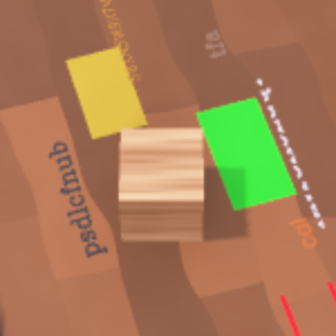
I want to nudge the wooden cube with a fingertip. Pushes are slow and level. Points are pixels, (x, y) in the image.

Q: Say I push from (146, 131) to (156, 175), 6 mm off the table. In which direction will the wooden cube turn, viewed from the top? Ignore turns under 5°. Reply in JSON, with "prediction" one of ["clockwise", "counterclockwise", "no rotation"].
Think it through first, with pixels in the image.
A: In the image, it goes mostly down.
The center of mass is at (161, 185). Projected to the push's height, it's at (162, 199).
The push's line passes through the center of mass.
Pushing down, through the center of mass, slides it with almost no turn.
Answer: {"prediction": "no rotation"}
